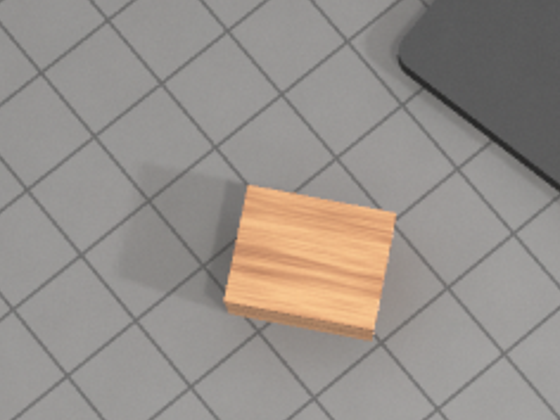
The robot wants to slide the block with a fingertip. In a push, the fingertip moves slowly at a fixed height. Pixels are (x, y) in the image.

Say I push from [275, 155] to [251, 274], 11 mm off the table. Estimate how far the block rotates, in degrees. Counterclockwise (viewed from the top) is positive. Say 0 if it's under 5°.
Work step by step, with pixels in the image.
In the image, it goes mostly down.
The center of mass is at [311, 264].
The push's line passes left of the center of mass.
Pushing down, left of the center of mass, turns it counterclockwise.
Answer: 45
